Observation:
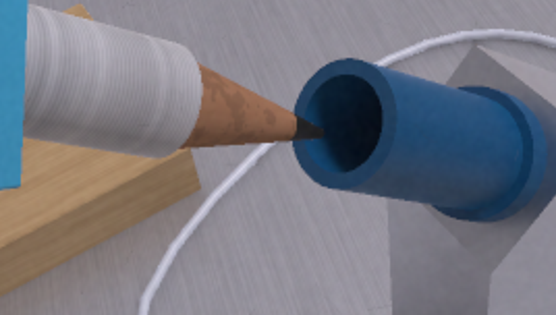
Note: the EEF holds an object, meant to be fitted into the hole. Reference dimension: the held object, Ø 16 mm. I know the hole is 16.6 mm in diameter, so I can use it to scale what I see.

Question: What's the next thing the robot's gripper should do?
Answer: Move the object 2.4 mm up in the image and 2.4 mm farther from the camera. Then push it straight in.
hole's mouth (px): [341, 123]
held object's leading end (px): [320, 133]
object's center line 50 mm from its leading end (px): [58, 77]
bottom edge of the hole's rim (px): [330, 172]
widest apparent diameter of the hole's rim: 100 px
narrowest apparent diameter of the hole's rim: 78 px
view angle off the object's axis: 41°
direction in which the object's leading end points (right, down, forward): [0.77, 0.19, 0.61]
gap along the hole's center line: 7.2 mm
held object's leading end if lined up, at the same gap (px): [312, 116]
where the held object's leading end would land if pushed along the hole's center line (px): [349, 139]
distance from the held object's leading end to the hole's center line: 3.4 mm
